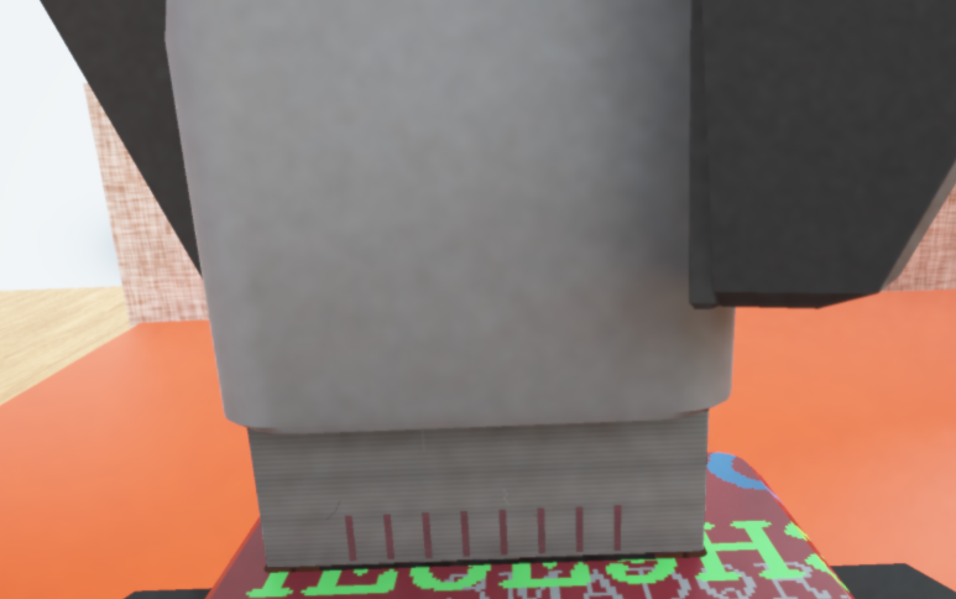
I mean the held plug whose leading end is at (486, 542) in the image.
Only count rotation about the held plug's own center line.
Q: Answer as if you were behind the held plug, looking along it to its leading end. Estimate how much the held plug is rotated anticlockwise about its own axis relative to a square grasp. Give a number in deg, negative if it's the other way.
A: 31
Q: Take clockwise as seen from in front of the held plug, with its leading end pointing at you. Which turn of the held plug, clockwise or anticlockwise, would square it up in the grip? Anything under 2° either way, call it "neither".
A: anticlockwise
